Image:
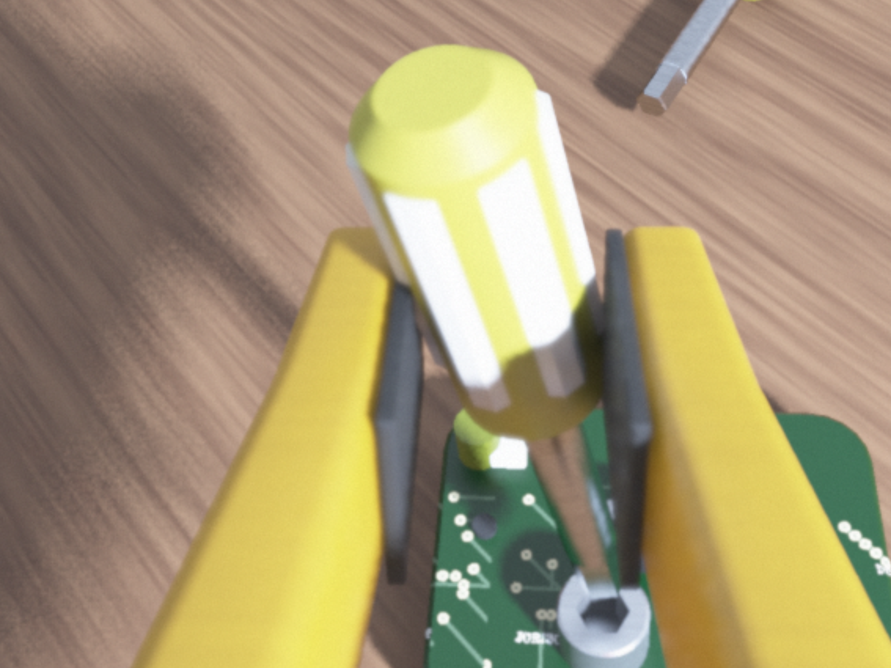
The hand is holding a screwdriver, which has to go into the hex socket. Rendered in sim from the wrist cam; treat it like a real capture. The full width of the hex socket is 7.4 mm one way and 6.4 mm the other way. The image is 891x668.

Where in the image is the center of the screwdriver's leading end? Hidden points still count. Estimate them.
x=603, y=576
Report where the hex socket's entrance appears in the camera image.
x=602, y=609
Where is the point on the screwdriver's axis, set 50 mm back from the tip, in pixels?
x=529, y=365
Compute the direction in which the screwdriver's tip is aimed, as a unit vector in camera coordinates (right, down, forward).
[0.26, 0.67, 0.69]
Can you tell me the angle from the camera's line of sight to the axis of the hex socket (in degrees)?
23.8°
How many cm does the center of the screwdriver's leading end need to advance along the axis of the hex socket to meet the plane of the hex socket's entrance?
0.72 cm
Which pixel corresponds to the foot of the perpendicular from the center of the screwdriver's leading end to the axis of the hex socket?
x=602, y=586
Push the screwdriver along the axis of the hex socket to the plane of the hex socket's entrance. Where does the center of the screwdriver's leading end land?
x=603, y=599
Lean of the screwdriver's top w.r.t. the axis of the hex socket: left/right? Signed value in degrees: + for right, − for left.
-8.7
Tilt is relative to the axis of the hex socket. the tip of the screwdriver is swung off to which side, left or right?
right
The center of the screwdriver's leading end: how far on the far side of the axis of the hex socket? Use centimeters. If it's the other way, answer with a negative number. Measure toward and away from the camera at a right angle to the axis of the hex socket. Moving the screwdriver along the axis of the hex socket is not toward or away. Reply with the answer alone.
0.14
